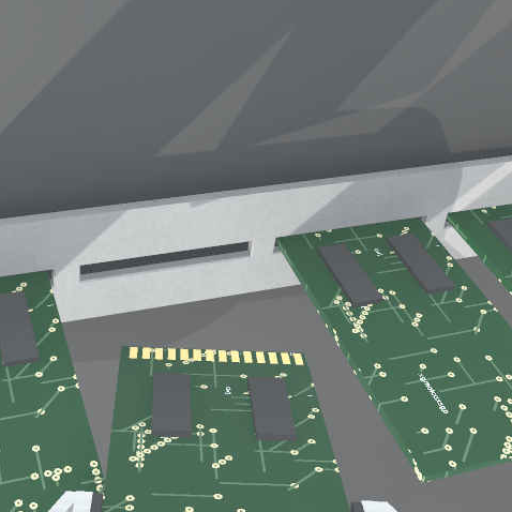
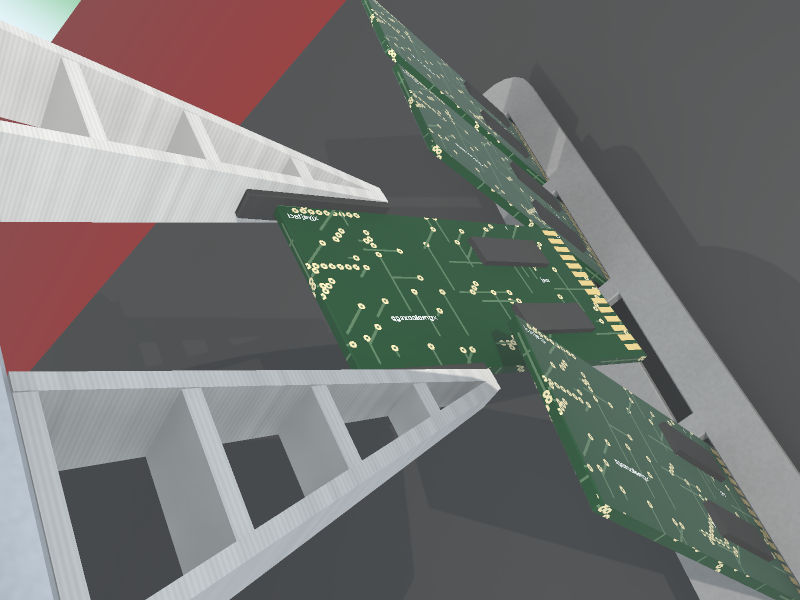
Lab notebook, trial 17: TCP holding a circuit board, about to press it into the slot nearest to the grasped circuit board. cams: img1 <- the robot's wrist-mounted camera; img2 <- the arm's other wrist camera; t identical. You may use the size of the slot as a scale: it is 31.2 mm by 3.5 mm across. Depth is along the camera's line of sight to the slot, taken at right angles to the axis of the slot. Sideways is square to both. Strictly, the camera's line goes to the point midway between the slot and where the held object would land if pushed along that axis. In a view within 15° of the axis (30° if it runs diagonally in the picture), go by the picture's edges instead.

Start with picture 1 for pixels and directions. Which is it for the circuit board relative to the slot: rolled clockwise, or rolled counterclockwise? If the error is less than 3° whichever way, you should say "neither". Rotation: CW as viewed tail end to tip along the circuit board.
neither
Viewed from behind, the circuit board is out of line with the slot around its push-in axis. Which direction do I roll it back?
Counterclockwise
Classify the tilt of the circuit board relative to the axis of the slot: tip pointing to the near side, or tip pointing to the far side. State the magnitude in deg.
far side, 22.9°
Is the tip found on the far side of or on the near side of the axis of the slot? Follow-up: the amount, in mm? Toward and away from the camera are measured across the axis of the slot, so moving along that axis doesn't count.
far side, 3.6 mm
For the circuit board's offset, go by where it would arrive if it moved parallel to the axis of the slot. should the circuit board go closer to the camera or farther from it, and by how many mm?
closer to the camera, 3.6 mm
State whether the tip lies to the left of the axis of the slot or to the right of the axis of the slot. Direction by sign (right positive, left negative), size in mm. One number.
+0.5
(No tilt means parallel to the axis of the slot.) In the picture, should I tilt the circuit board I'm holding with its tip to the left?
Yes
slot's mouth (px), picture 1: [168, 261]
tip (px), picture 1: [213, 353]
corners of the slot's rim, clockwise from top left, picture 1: [80, 266], [253, 241], [251, 256], [80, 281]
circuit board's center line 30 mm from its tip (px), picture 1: [222, 466]
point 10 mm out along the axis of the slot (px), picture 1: [185, 299]
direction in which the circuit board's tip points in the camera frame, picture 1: [-0.02, -0.31, 0.95]
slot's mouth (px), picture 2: [644, 353]
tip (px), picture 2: [595, 292]
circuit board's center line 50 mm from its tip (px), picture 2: [364, 289]
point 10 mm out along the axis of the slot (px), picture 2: [616, 332]
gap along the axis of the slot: 20.0 mm
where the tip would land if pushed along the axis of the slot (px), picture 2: [654, 337]
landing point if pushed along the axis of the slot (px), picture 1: [177, 273]
